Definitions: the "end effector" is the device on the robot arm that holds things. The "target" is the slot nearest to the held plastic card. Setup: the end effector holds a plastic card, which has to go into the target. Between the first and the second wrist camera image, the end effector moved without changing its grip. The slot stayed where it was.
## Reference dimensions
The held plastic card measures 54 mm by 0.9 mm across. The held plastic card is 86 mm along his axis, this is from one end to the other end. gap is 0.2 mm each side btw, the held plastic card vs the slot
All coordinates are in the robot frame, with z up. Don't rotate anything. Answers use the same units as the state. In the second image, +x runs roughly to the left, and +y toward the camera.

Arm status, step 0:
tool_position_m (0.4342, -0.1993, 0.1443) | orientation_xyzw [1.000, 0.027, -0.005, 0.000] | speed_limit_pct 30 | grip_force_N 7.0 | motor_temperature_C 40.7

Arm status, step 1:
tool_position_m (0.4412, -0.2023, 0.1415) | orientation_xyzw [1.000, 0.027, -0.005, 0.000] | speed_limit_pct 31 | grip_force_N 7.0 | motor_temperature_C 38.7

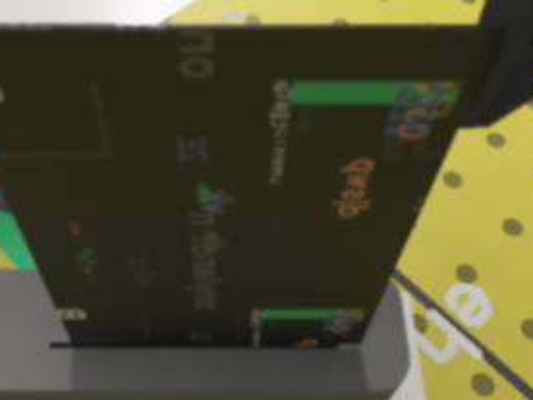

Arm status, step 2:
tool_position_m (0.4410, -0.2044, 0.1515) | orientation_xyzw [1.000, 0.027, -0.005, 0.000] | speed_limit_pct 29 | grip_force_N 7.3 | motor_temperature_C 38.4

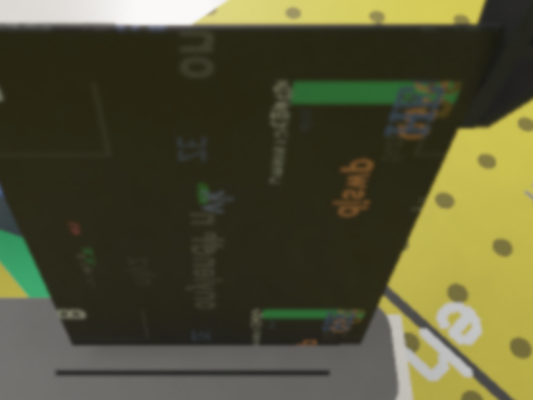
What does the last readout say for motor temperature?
38.4 C
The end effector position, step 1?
(0.4412, -0.2023, 0.1415)
